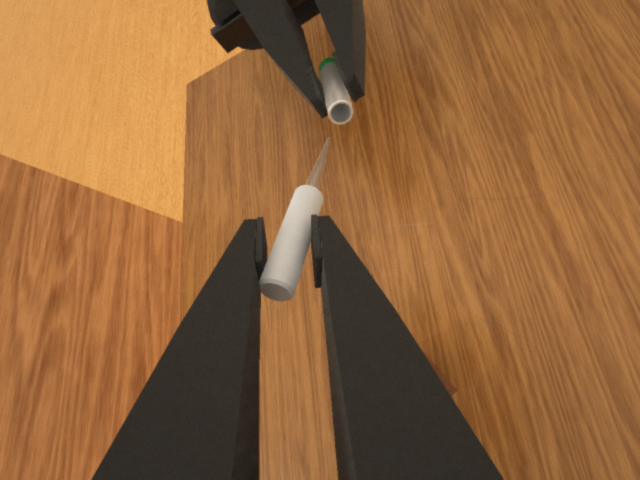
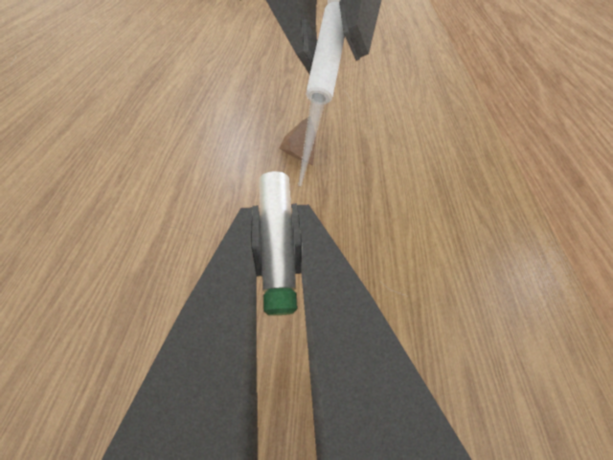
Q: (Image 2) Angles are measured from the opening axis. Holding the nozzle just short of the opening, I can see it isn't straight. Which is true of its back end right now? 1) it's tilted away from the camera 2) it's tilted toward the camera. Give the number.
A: 2

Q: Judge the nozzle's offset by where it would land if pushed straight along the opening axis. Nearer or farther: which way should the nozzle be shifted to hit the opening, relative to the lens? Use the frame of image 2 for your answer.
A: Nearer

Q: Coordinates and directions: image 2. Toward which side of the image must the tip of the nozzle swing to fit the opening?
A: Right

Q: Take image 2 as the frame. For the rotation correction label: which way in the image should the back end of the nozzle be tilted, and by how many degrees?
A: Left, 15°

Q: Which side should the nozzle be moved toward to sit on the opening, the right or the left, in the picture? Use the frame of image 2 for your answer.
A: left

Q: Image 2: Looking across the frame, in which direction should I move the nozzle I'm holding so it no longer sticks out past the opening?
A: To the left.

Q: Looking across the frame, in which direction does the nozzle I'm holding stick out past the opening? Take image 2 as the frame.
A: To the right.
